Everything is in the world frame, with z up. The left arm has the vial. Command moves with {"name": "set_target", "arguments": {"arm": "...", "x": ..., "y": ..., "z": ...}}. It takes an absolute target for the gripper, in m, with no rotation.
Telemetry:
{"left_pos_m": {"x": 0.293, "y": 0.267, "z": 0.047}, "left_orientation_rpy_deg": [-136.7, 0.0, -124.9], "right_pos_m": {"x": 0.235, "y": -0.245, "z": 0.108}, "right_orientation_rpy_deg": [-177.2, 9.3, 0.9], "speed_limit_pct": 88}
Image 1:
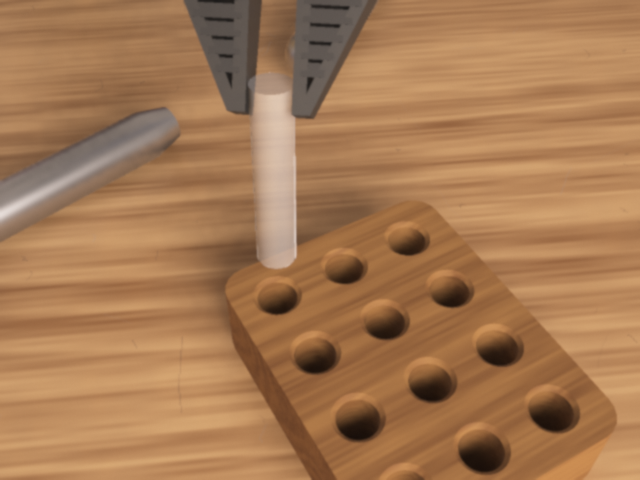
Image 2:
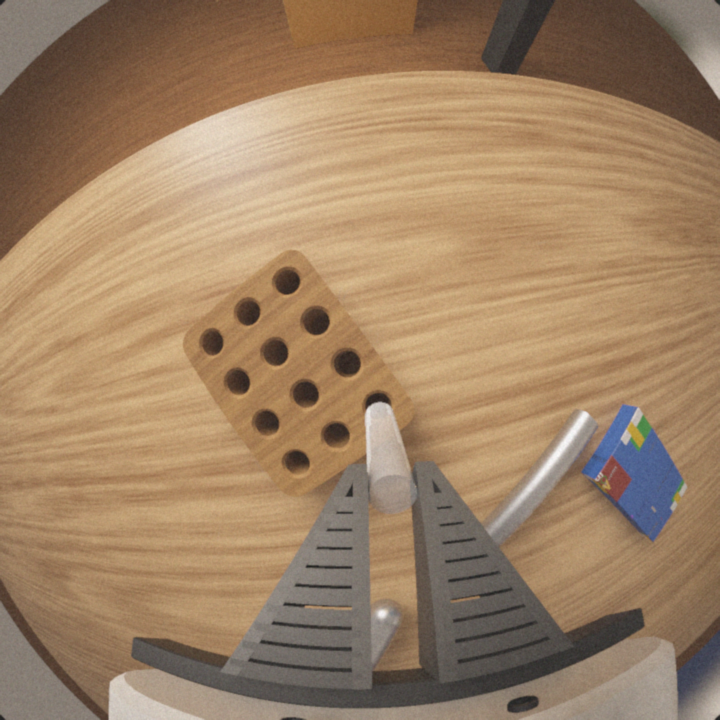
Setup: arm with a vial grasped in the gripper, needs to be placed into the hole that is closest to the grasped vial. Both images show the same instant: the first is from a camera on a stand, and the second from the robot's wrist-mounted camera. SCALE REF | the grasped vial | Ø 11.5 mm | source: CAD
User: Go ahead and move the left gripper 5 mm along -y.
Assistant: {"name": "set_target", "arguments": {"arm": "left", "x": 0.293, "y": 0.262, "z": 0.047}}
